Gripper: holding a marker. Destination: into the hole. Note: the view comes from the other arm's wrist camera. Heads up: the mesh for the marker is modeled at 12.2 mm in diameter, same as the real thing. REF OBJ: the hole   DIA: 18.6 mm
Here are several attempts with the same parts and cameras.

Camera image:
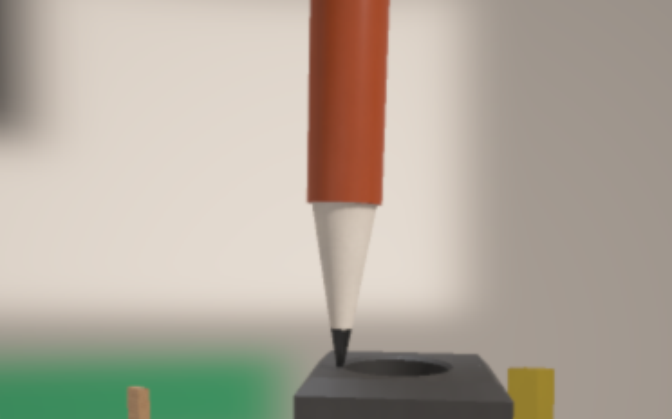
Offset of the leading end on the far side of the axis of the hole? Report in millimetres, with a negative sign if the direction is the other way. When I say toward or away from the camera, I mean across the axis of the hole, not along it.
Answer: -5.1
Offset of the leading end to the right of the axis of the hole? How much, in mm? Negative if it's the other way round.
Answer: -9.7
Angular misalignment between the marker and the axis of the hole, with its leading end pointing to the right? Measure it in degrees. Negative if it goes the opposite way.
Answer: -1
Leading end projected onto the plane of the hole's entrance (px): [340, 369]
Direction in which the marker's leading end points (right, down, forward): [-0.03, 0.98, 0.18]
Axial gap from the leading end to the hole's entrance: 0.5 mm

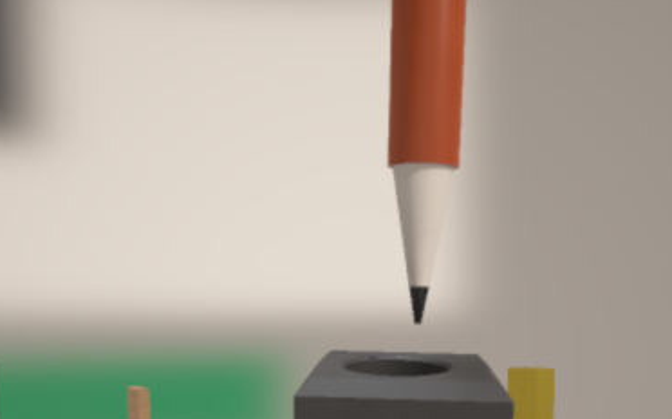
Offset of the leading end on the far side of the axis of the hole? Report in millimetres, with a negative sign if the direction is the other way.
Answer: 2.0
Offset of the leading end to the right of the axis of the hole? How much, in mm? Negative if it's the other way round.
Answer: 3.6
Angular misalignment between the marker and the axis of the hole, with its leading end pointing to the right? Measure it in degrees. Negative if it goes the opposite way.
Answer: 0
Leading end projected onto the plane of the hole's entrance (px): [416, 363]
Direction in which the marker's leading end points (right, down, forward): [-0.02, 0.98, 0.17]
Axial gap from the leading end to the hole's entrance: 7.2 mm

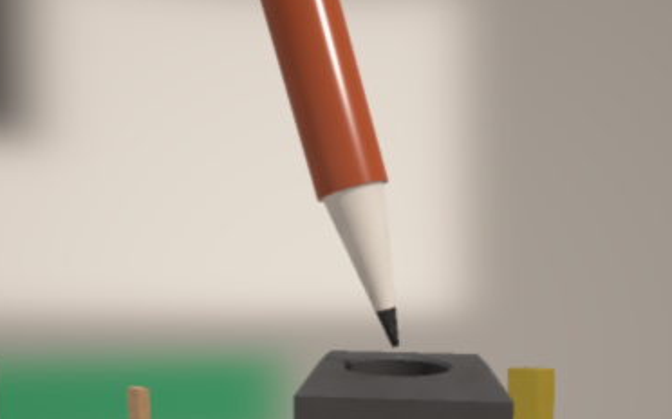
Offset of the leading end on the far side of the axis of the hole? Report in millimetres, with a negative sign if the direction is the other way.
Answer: -3.4
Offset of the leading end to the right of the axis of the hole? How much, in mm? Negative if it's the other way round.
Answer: -0.2
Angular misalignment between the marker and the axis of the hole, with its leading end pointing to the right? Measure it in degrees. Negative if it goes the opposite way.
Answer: 17
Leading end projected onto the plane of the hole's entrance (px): [395, 368]
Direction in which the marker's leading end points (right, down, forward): [0.27, 0.95, 0.13]
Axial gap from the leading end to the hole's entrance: 3.8 mm

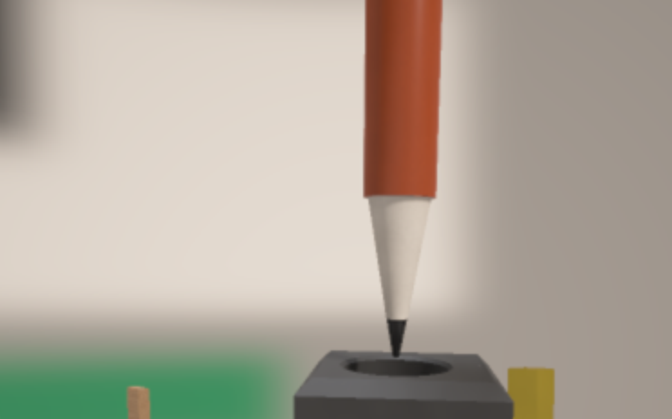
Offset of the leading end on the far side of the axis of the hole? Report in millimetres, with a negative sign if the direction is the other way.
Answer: -1.8
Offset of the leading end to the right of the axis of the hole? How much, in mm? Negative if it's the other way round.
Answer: -0.1
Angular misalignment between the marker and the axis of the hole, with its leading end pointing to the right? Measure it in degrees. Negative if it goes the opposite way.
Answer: 0
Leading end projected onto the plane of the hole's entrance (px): [395, 366]
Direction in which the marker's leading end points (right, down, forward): [-0.01, 0.98, 0.18]
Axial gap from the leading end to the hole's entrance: 1.8 mm

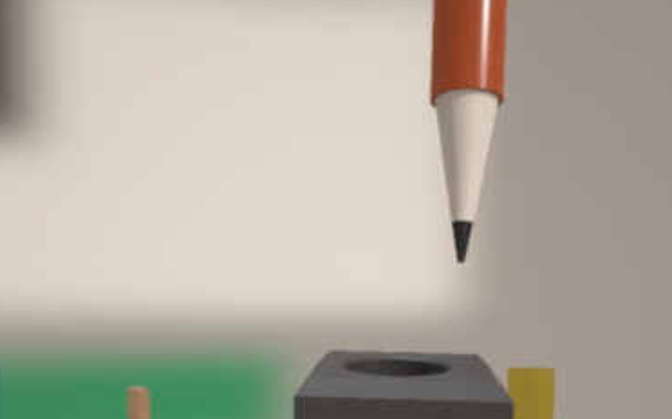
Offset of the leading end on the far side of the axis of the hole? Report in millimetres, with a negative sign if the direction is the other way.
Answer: -0.7
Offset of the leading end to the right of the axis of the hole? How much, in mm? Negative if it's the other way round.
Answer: 10.5
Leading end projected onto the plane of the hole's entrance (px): [456, 367]
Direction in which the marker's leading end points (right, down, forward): [-0.03, 1.00, 0.04]
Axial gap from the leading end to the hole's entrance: 18.1 mm
